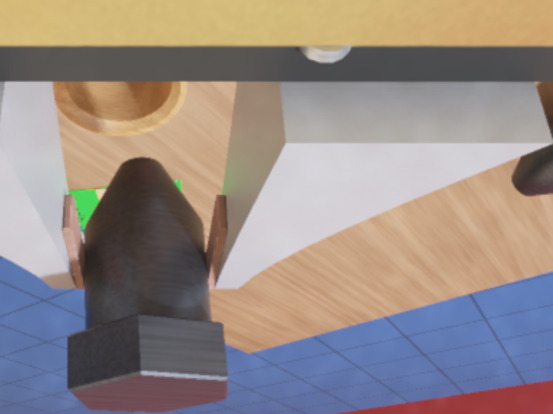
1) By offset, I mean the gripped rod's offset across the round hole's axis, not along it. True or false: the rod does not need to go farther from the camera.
False
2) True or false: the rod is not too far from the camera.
True
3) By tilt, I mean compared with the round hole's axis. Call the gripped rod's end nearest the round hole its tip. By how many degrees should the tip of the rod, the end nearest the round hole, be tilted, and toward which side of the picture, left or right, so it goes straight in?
2° to the right
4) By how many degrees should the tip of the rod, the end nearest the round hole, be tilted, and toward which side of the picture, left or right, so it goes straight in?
2° to the right
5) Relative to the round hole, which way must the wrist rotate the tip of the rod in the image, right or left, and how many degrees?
Right, 2 degrees
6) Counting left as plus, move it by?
4.8 mm
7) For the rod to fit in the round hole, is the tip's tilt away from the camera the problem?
No
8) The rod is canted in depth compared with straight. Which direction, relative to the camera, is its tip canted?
Toward the camera
